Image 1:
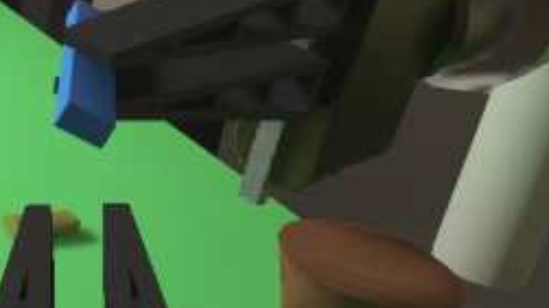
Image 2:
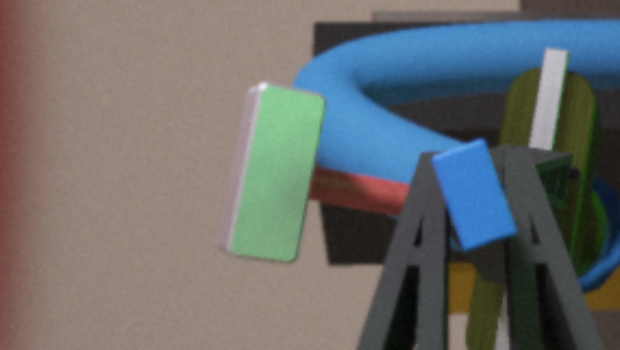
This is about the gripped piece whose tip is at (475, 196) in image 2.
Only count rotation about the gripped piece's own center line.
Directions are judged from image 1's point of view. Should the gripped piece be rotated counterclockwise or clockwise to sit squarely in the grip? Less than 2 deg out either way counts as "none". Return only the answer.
Counterclockwise

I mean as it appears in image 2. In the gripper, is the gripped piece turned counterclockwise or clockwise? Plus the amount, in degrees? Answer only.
Counterclockwise, 18 deg

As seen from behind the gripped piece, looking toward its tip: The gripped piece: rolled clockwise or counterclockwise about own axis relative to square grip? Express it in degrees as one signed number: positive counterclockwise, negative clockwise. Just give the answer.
18

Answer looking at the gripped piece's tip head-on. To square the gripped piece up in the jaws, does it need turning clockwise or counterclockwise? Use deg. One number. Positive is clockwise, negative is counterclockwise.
-18
